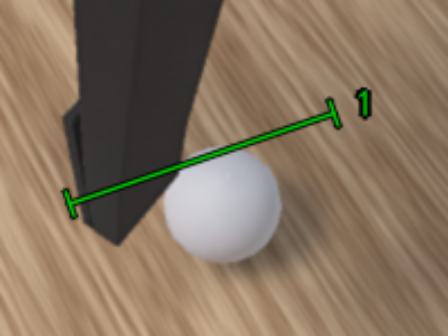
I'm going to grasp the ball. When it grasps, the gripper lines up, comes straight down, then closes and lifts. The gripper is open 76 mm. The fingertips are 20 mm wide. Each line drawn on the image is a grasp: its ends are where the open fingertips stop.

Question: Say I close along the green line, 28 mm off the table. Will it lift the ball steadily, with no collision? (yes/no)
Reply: no
